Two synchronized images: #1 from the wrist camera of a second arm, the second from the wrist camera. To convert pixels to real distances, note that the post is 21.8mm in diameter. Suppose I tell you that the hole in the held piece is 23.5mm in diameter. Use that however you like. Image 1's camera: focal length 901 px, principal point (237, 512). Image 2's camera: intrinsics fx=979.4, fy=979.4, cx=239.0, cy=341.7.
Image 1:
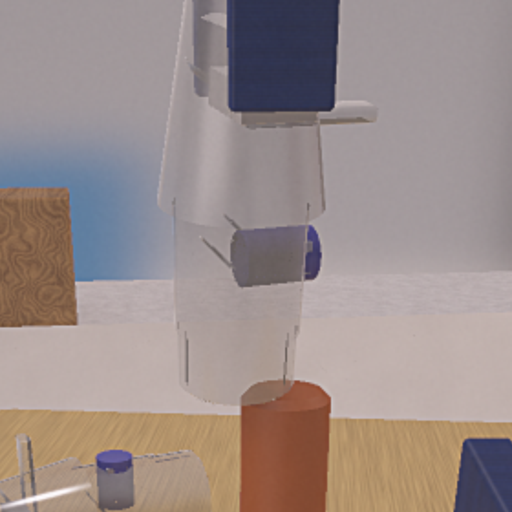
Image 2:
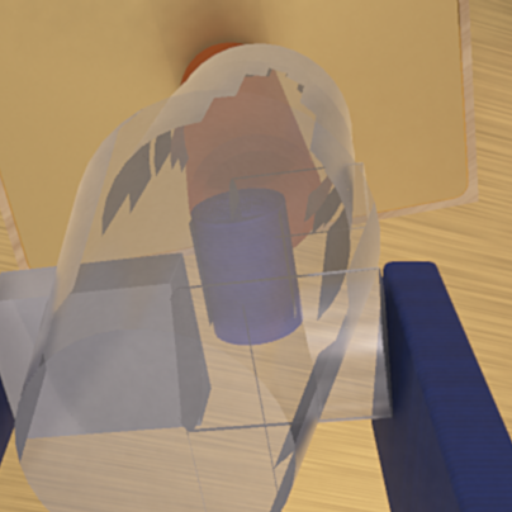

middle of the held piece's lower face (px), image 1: (235, 378)
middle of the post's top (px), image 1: (285, 389)
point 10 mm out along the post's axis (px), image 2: (262, 229)
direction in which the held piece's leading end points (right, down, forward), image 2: [0.12, -0.48, 0.87]
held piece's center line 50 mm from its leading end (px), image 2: (212, 278)
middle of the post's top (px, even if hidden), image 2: (256, 204)
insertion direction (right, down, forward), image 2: [-0.07, -0.49, 0.87]
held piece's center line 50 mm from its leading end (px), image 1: (242, 156)
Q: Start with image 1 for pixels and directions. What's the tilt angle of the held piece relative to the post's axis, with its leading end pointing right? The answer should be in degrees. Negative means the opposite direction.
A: -2
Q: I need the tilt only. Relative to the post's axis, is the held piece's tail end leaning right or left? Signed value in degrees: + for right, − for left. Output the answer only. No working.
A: 2
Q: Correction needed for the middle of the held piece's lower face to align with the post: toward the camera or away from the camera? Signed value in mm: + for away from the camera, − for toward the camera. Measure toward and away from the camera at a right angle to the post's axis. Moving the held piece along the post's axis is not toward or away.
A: 2.4
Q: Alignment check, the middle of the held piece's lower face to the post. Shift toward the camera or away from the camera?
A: away
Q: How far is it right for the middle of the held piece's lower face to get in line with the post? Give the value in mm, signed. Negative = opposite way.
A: 12.0
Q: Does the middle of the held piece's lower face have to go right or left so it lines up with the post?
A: right
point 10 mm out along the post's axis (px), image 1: (287, 348)
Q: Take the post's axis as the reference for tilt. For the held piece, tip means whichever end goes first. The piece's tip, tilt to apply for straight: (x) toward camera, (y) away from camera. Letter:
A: x
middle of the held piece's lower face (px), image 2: (260, 135)
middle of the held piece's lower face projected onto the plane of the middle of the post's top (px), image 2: (258, 129)
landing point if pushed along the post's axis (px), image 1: (235, 391)
